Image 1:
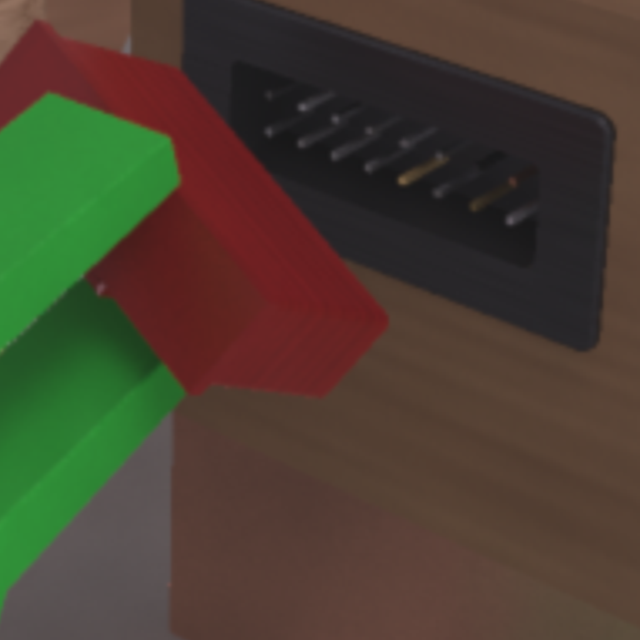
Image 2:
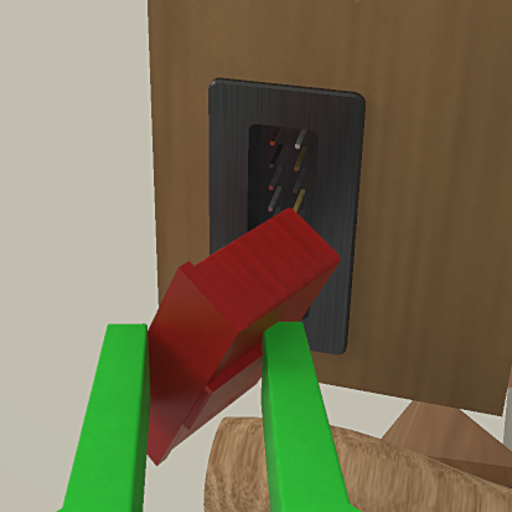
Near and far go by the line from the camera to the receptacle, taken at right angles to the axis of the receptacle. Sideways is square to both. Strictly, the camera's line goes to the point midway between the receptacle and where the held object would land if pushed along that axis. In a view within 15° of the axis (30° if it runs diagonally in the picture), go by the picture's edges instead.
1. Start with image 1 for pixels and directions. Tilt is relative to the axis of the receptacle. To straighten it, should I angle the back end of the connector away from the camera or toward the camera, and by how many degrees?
Away from the camera, 18 degrees
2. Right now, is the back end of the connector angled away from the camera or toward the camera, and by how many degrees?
Toward the camera, 18 degrees
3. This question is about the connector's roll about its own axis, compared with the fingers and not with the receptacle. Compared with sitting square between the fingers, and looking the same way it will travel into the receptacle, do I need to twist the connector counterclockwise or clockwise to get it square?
counterclockwise
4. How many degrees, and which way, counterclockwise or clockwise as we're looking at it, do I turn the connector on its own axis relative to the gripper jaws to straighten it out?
25 degrees counterclockwise
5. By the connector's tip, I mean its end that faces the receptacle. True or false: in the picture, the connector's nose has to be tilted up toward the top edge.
True
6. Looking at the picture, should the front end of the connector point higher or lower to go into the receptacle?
higher
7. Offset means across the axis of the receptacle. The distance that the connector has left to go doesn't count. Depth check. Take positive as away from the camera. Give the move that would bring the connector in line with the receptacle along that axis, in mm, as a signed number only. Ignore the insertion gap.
-4.1
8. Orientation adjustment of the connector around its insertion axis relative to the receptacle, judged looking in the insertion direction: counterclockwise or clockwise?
counterclockwise
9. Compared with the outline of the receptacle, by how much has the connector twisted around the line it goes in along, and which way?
Clockwise, 26°.
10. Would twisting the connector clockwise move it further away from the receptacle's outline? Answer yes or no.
Yes
